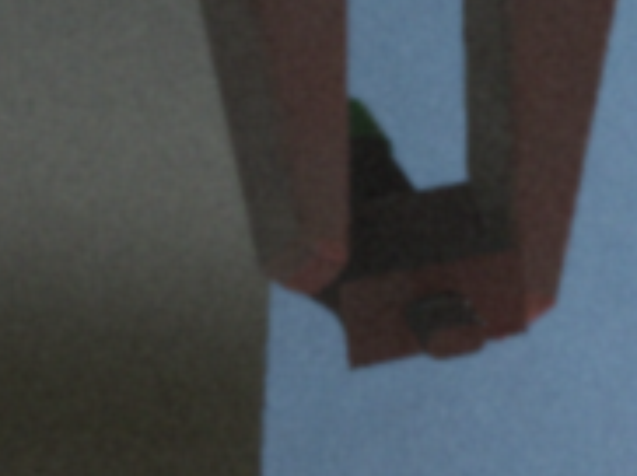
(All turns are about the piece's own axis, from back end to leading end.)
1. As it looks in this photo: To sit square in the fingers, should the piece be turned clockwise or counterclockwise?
Clockwise
